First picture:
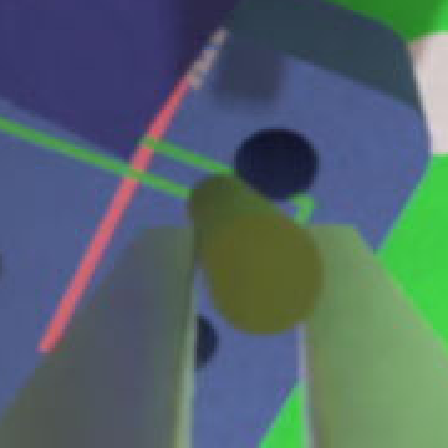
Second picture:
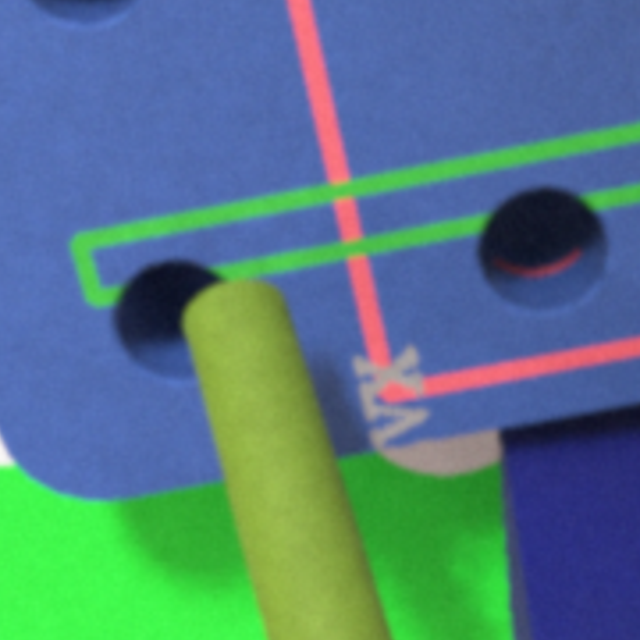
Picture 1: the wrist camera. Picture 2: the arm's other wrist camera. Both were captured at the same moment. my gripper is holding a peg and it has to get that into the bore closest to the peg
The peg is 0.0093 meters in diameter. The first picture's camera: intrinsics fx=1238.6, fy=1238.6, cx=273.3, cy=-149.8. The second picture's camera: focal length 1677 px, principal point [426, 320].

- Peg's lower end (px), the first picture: [219, 208]
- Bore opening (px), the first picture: [276, 165]
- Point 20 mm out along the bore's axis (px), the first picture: [279, 259]
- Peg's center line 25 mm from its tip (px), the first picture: [230, 223]
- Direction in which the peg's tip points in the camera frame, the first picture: [-0.09, 0.21, 0.97]
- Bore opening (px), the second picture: [179, 322]
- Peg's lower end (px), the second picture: [235, 314]
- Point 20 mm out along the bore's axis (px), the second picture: [151, 409]
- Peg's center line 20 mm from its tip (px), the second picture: [289, 498]
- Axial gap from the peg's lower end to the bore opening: 9.7 mm
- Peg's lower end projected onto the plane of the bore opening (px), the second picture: [244, 277]
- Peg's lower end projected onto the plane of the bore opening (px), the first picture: [221, 165]
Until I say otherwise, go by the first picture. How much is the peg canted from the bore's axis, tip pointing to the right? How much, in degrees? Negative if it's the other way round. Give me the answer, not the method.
-4
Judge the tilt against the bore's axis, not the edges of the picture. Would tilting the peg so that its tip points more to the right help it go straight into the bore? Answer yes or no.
yes
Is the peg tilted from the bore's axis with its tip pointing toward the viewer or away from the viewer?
Away
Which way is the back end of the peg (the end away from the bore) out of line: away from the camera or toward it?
Toward it
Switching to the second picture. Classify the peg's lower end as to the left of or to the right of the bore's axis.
Right
